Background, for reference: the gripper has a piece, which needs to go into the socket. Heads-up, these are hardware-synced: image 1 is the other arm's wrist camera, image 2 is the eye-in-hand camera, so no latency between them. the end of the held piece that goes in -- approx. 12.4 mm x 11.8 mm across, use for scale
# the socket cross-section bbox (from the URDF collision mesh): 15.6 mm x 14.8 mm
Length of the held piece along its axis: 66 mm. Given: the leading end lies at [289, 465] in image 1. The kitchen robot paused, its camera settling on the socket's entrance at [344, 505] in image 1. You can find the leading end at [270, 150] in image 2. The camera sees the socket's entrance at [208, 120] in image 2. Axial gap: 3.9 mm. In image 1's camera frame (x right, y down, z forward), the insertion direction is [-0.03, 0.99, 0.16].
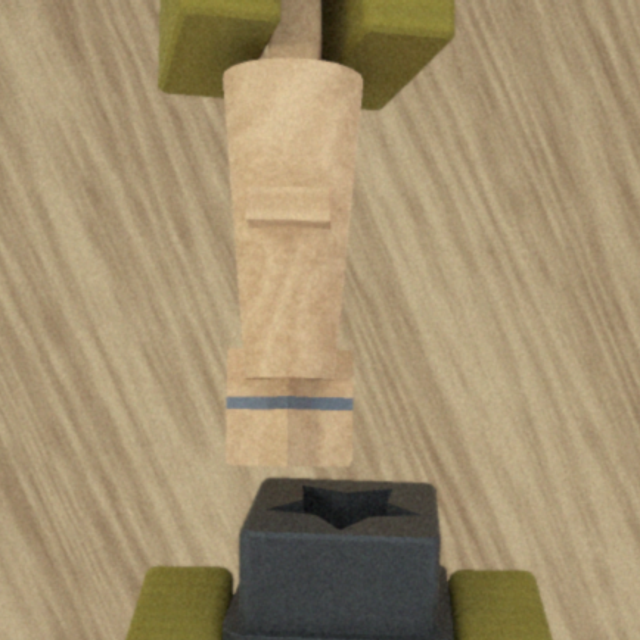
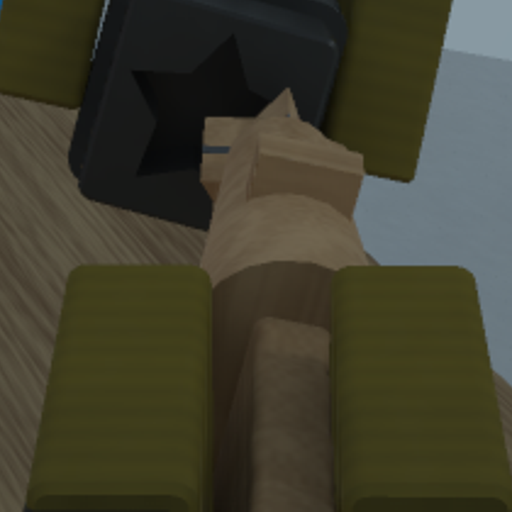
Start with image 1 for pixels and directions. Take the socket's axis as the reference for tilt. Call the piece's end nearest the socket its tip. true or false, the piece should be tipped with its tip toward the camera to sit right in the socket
false
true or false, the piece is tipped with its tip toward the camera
true
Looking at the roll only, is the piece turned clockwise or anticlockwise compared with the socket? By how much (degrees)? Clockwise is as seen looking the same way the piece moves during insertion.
anticlockwise, 3 degrees
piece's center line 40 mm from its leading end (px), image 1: [295, 74]
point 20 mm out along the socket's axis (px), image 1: [349, 307]
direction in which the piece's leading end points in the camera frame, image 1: [-0.01, 1.00, -0.07]
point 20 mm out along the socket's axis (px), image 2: [210, 184]
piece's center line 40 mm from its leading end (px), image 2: [270, 435]
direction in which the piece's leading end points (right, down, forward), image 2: [0.01, -0.36, 0.93]
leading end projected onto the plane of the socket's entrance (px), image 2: [269, 139]
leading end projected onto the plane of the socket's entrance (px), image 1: [288, 502]
